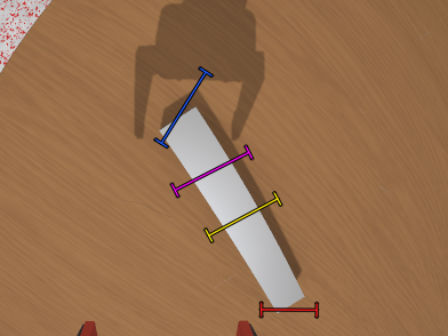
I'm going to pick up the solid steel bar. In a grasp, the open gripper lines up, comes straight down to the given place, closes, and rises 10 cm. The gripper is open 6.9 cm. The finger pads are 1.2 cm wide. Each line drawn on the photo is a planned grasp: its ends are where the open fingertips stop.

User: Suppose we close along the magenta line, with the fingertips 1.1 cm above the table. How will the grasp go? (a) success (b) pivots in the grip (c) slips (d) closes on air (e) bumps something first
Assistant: b
